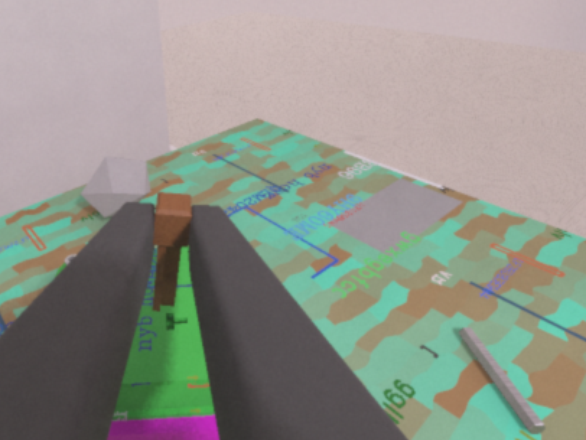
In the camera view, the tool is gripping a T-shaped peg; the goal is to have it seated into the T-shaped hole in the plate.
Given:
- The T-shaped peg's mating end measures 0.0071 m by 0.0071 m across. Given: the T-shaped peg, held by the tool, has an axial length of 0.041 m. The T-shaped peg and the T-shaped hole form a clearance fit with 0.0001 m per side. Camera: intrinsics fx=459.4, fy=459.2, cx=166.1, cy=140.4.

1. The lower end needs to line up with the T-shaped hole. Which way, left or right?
Right

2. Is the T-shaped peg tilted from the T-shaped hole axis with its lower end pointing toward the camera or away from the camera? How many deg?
5 deg away

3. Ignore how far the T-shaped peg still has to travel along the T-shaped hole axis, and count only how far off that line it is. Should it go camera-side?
No.

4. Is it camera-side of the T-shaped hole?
Yes.

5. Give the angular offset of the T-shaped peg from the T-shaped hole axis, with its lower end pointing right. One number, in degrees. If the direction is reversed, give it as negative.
-8

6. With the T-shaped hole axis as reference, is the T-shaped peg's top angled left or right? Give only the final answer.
Right
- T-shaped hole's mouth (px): [177, 320]
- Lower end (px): [163, 303]
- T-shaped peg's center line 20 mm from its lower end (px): [168, 257]
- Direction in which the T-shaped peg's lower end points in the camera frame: [-0.07, 0.87, 0.49]
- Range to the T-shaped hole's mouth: 16.8 cm
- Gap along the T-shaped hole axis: 10.7 mm
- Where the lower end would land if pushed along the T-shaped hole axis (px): [166, 327]
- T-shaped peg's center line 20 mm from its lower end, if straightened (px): [158, 254]
